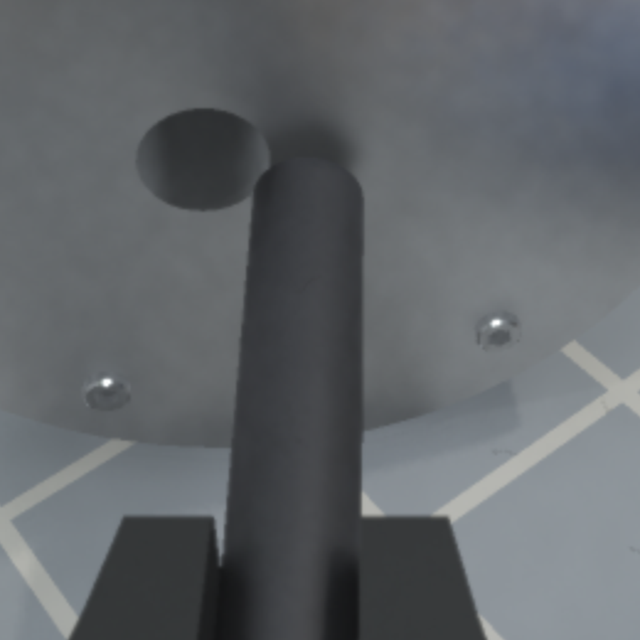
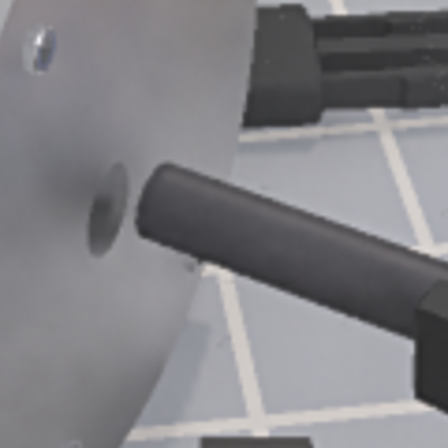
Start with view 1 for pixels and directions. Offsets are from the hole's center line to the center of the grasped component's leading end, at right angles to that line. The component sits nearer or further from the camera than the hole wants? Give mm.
Further, 3.3 mm.
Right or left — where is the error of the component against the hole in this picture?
Right
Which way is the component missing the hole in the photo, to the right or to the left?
It's missing it to the right.
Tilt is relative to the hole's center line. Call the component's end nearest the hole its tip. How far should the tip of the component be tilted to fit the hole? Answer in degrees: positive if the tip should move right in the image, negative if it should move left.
-7°
